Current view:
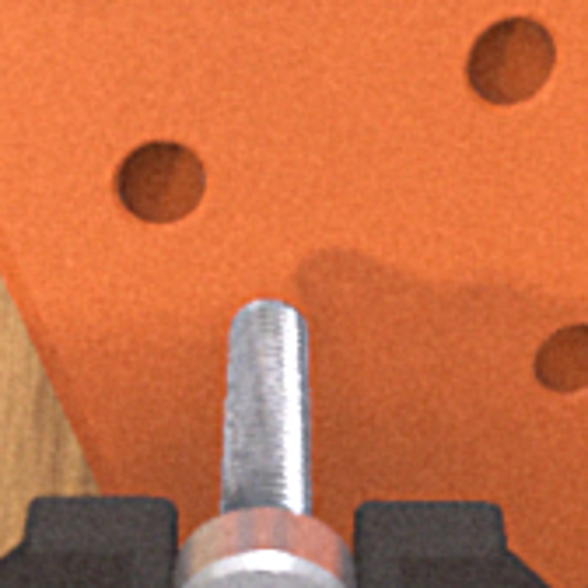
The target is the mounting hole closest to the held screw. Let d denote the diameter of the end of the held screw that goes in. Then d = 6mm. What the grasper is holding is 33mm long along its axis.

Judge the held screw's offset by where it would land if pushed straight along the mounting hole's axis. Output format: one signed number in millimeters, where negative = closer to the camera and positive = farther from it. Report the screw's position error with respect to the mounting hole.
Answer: 8.3
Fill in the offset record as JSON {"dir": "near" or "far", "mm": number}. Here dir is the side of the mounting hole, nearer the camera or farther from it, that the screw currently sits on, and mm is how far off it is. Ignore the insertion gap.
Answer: {"dir": "far", "mm": 8.3}
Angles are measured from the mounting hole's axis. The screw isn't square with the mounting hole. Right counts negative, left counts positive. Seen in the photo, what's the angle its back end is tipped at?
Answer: 10°
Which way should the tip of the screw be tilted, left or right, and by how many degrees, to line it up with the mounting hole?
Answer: Left, 10 degrees
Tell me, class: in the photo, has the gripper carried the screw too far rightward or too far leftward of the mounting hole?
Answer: It has carried it too far rightward.
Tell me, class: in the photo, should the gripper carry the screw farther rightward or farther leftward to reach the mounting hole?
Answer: It should carry it farther leftward.
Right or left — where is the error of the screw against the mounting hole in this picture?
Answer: Right
